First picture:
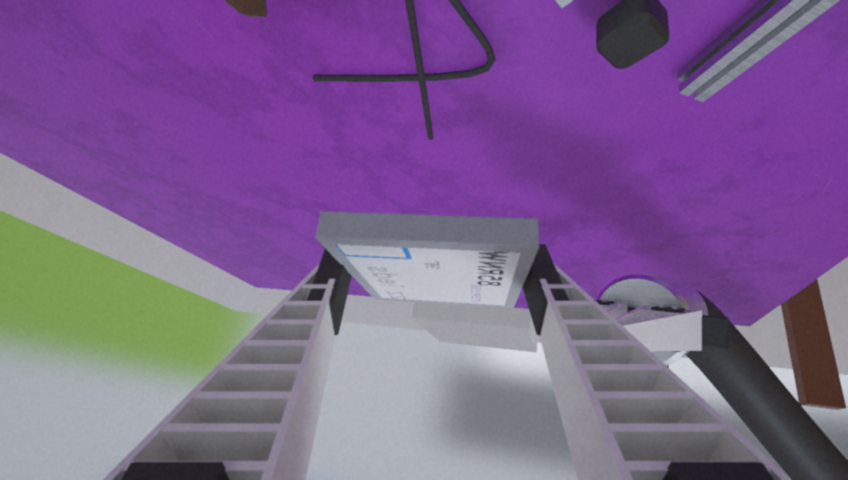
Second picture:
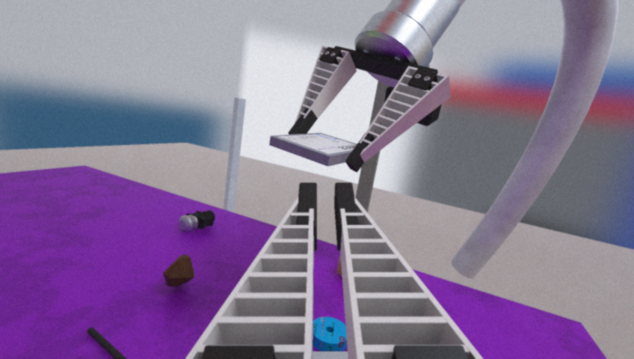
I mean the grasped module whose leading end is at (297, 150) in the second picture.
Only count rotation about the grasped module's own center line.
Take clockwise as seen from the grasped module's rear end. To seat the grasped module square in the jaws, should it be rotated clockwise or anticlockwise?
anticlockwise
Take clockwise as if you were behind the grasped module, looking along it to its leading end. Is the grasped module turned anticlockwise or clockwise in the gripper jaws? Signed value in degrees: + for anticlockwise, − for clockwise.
-5
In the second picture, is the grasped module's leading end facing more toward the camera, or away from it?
toward
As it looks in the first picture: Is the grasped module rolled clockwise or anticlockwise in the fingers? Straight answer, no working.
clockwise
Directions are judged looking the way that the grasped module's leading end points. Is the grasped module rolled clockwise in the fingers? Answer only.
yes
